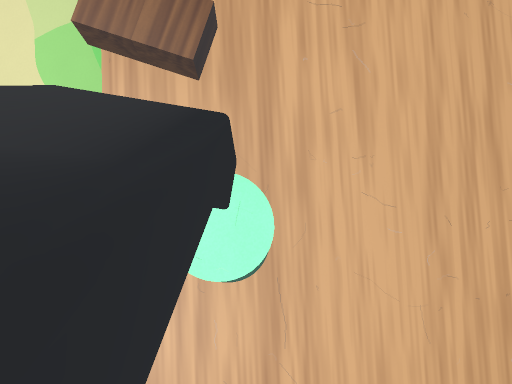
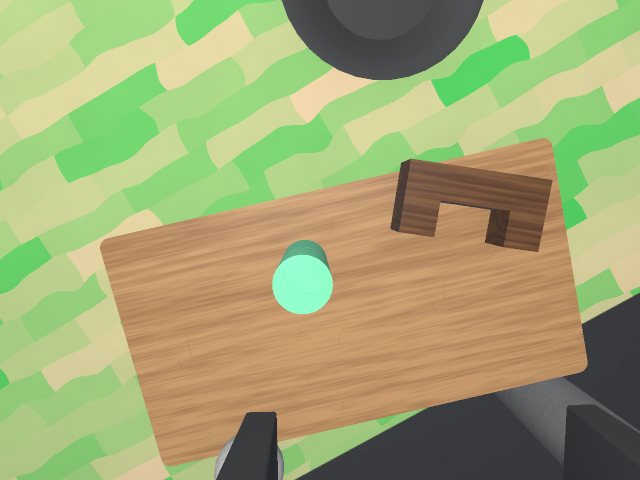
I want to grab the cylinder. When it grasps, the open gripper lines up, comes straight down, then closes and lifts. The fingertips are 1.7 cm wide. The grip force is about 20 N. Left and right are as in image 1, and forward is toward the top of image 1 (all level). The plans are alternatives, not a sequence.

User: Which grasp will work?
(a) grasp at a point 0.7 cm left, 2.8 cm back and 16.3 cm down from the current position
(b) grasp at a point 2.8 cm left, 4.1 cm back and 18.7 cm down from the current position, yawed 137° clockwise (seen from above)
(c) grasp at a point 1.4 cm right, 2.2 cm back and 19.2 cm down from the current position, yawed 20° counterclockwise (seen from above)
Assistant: (a)

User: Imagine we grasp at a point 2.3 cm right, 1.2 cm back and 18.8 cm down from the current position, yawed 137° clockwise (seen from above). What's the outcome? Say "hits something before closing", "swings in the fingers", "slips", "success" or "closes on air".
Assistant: closes on air

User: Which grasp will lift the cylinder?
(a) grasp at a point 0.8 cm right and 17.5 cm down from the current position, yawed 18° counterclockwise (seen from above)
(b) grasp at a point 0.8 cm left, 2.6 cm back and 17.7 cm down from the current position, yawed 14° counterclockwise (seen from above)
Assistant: (b)

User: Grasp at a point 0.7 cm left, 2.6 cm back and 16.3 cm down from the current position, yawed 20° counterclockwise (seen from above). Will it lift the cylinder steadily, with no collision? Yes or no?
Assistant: Yes

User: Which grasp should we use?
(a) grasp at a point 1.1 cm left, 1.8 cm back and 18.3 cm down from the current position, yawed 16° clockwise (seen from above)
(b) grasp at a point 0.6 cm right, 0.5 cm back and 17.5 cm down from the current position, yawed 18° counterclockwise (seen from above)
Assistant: (a)
